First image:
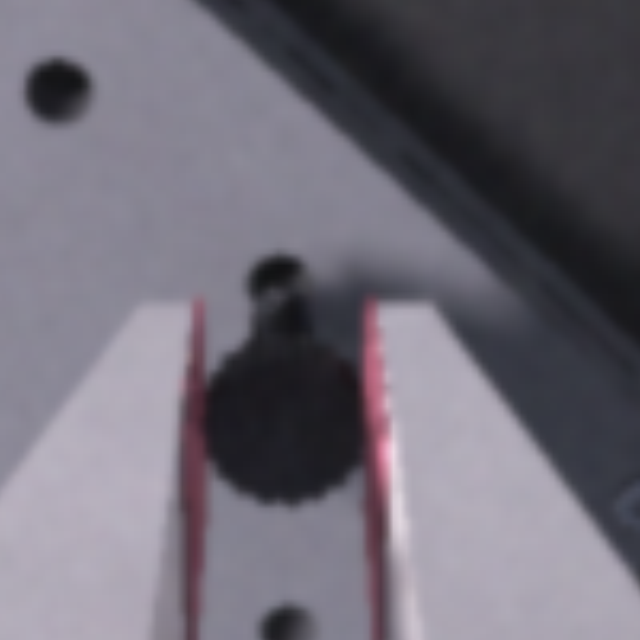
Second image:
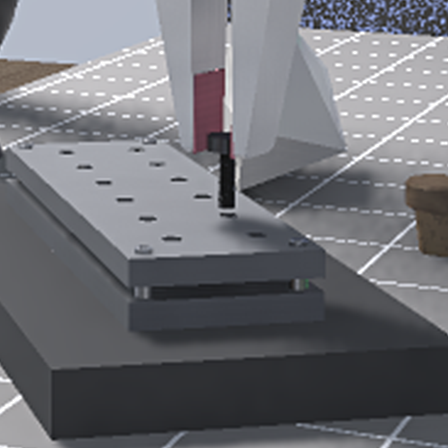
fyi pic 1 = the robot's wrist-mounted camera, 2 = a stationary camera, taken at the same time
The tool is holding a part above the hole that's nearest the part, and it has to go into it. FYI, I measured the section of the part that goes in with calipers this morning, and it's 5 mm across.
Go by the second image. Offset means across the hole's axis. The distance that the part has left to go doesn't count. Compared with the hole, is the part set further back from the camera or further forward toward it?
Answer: Further forward
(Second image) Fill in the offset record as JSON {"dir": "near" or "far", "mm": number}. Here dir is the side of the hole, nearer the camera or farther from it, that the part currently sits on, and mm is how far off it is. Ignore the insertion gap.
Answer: {"dir": "near", "mm": 1.3}
